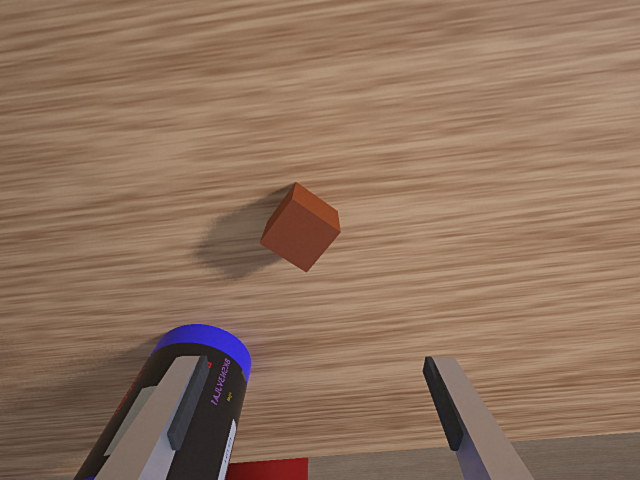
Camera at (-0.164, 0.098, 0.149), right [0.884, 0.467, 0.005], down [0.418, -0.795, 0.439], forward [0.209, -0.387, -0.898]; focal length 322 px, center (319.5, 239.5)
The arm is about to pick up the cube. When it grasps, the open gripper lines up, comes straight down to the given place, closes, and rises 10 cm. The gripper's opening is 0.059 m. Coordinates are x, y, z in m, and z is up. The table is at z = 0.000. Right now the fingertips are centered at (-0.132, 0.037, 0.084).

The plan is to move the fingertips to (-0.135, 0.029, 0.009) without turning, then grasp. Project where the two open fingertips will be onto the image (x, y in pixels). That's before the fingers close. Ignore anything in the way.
(244, 249) and (364, 250)

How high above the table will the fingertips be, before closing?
0.009 m

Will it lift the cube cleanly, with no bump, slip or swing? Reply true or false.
false
